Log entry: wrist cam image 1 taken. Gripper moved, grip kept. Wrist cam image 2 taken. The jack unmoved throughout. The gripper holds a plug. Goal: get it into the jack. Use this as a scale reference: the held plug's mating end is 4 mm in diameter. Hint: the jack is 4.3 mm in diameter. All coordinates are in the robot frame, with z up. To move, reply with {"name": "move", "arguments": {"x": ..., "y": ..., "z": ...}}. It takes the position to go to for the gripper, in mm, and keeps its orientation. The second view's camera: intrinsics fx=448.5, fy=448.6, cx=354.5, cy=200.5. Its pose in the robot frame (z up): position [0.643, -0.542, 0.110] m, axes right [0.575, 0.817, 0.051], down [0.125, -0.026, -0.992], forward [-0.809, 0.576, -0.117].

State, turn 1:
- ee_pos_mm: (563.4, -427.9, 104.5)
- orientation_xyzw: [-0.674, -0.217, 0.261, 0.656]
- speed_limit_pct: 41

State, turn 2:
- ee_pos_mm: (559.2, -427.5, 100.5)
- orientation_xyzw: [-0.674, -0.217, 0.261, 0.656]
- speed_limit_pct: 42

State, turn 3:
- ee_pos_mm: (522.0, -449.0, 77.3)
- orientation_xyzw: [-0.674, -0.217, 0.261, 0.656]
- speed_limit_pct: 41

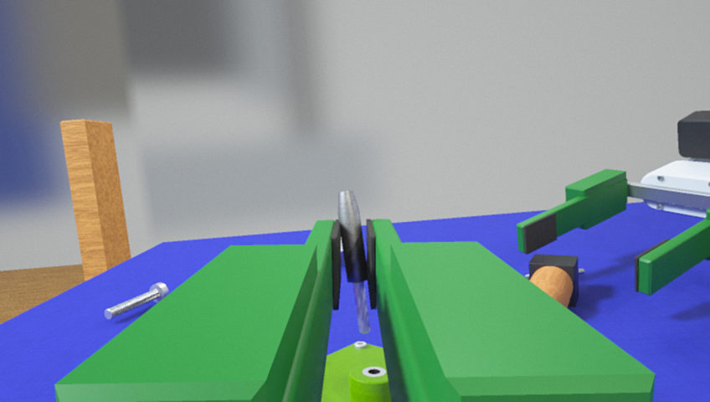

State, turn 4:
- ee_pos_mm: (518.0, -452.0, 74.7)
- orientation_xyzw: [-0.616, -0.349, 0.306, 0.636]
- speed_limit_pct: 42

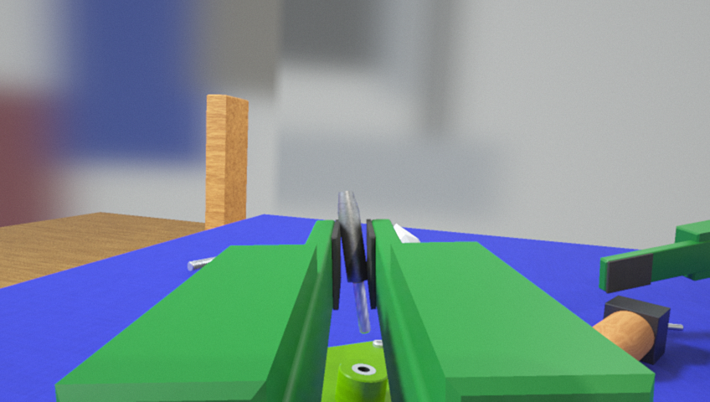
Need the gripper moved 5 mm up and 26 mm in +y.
{"name": "move", "arguments": {"x": 518.0, "y": -426.0, "z": 79.7}}

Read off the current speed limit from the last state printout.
42%

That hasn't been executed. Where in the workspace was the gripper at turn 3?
(522.0, -449.0, 77.3)
